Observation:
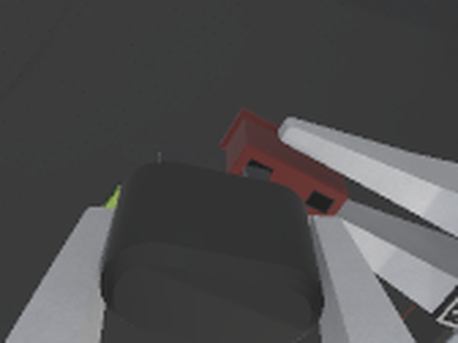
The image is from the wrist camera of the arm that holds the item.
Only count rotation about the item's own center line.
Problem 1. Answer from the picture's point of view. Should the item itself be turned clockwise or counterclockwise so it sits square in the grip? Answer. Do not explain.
Counterclockwise
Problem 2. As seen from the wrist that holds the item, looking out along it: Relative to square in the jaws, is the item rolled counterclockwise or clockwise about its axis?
Clockwise
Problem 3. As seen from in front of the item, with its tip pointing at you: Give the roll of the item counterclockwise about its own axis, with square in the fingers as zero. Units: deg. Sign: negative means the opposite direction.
11.1
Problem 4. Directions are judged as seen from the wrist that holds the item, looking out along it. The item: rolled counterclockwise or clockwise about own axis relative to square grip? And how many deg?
11.1 degrees clockwise
